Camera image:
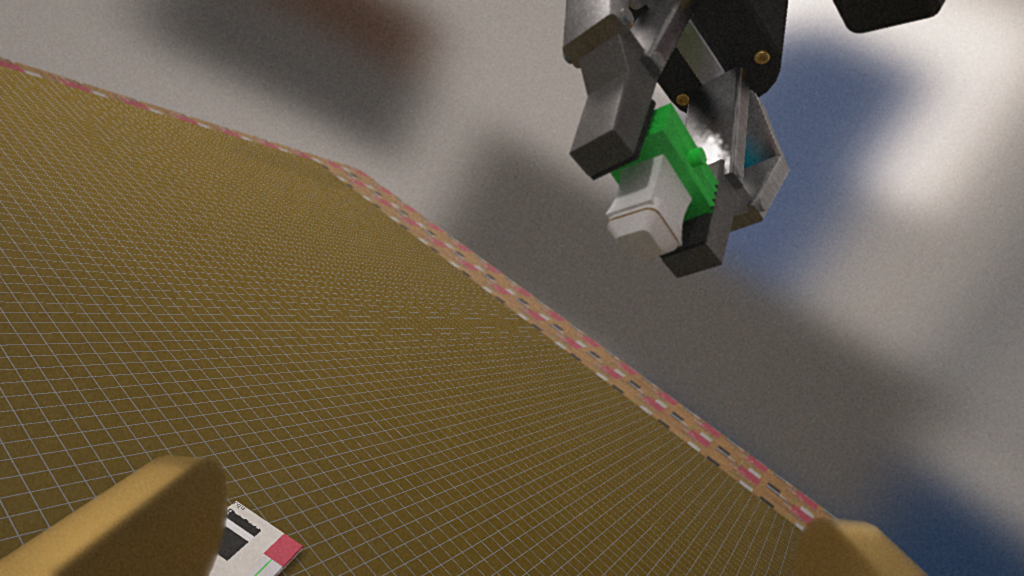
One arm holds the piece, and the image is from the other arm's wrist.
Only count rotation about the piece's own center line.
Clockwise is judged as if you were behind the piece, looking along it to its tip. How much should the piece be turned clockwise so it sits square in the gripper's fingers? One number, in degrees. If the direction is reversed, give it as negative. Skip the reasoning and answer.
5
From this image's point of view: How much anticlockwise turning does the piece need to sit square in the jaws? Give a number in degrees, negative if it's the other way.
5
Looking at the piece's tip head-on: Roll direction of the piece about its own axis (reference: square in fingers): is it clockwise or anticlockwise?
clockwise
